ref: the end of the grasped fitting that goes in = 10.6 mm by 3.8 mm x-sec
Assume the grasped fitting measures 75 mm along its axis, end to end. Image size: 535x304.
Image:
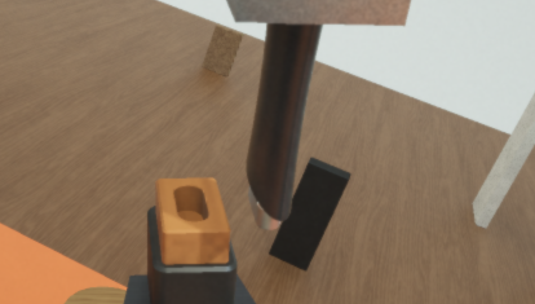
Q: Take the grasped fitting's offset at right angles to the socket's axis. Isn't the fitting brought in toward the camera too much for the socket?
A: Yes
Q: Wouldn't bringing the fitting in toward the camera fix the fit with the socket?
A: No
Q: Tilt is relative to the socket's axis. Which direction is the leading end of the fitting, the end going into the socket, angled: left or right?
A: left
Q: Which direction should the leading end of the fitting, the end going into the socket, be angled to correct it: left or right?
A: right
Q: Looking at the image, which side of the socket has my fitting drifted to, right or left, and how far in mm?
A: Right, 11.9 mm
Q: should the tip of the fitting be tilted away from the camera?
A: no
